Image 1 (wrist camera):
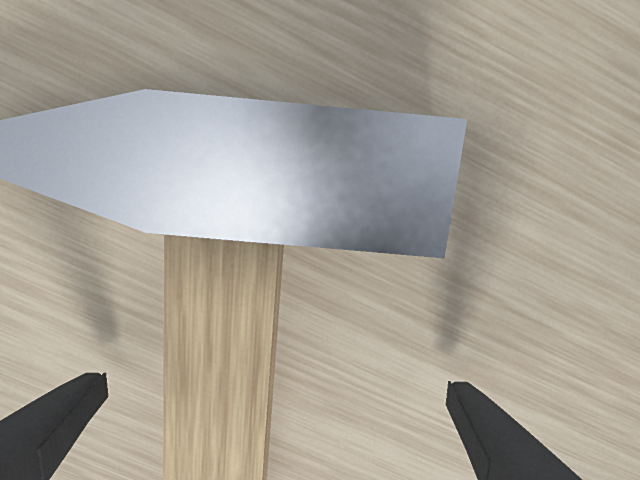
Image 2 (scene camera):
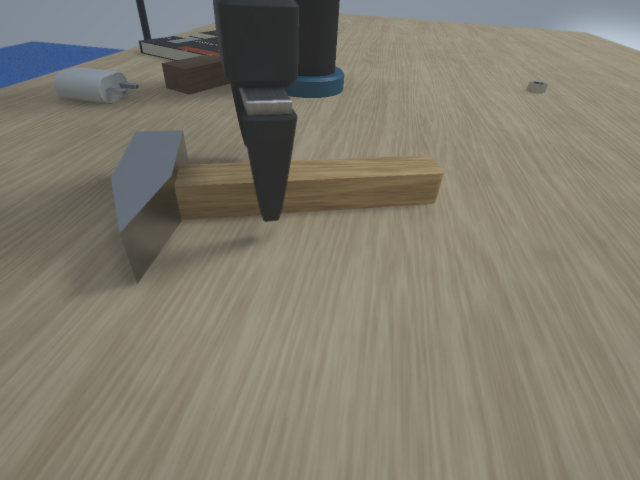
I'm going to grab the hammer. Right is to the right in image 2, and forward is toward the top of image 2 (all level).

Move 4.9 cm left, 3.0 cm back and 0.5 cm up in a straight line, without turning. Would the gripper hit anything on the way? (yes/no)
yes
